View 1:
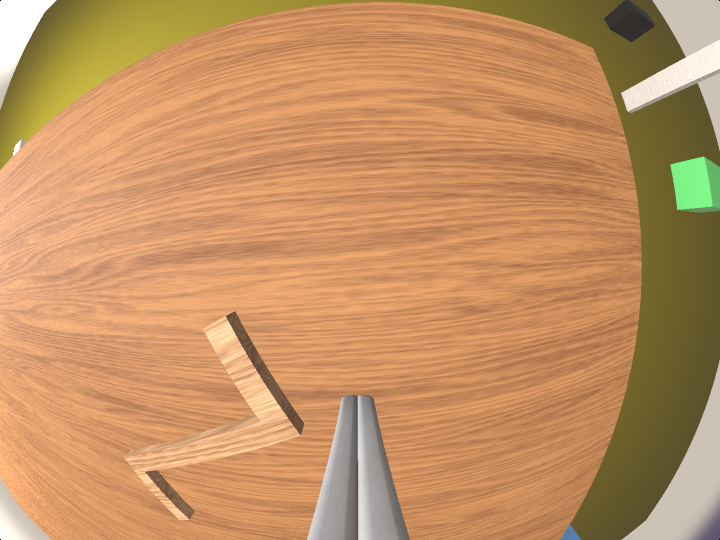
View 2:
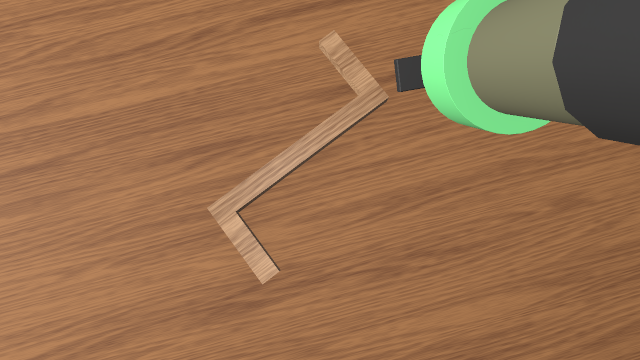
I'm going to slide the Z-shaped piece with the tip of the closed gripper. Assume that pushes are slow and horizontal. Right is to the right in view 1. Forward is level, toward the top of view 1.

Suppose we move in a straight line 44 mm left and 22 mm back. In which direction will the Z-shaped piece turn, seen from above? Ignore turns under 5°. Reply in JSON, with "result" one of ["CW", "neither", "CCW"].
{"result": "neither"}

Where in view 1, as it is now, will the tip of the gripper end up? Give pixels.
(269, 430)
